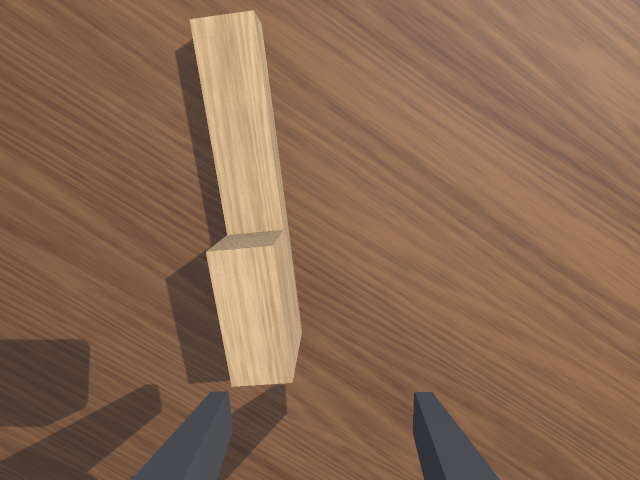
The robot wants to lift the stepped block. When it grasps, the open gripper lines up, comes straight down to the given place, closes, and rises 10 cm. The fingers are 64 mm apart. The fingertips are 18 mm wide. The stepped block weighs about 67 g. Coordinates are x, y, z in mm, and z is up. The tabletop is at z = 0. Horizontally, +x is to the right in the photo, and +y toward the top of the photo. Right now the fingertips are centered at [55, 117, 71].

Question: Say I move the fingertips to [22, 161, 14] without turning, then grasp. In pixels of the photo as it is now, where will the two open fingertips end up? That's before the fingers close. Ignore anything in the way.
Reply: [192, 245] and [324, 243]

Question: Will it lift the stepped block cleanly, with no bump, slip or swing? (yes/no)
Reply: yes
